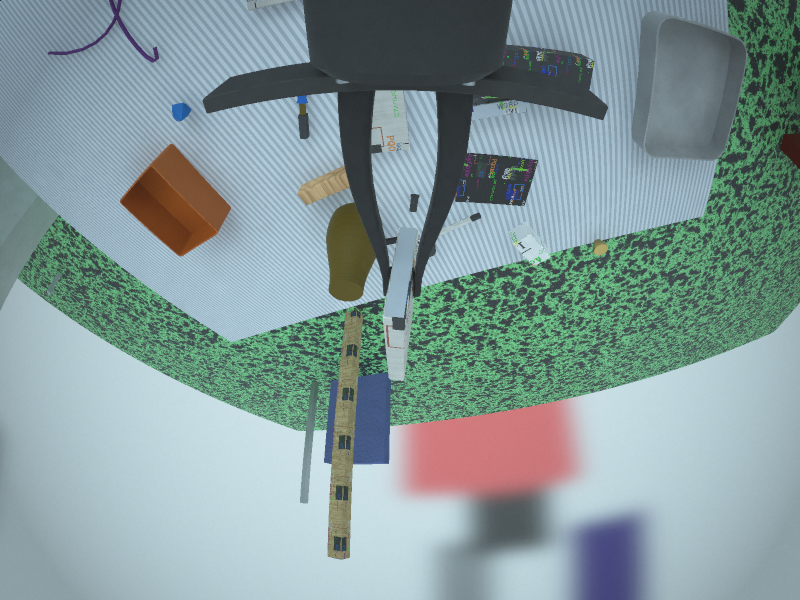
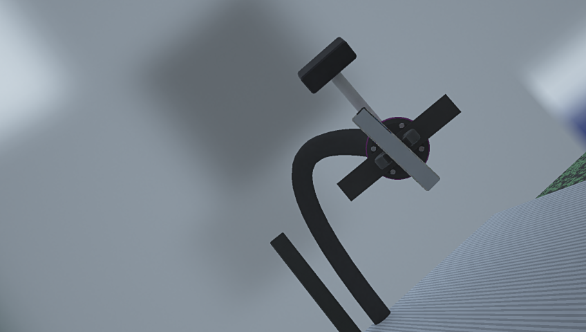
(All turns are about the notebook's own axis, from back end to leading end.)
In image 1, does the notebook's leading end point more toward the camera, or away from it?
Away
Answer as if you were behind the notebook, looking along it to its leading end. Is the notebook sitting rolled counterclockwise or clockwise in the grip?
Clockwise
